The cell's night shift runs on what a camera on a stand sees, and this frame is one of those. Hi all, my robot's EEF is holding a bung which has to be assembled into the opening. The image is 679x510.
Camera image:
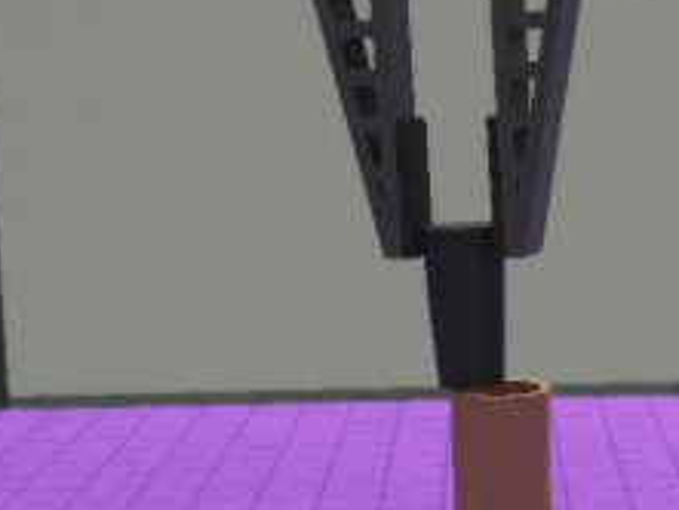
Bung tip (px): x=472, y=383
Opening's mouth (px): x=500, y=387
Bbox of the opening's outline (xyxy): [459, 380, 541, 395]
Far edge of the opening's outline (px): x=500, y=380
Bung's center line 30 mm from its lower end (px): x=462, y=229
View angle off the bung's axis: 80°
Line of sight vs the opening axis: 79°
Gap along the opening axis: 0.0 cm
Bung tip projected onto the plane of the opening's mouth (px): x=472, y=386
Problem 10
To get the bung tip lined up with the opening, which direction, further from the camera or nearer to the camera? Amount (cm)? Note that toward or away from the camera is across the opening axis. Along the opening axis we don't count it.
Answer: Unclear from this view: somewhere between 0.7 cm nearer and 0.7 cm further. I'd look again from closer, or from another side.
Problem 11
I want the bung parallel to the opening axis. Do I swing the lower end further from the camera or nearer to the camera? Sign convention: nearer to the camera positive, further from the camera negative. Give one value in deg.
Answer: -1
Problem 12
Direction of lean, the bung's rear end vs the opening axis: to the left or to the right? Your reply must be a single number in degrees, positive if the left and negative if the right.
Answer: +2
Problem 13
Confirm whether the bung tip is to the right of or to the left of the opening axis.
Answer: Left
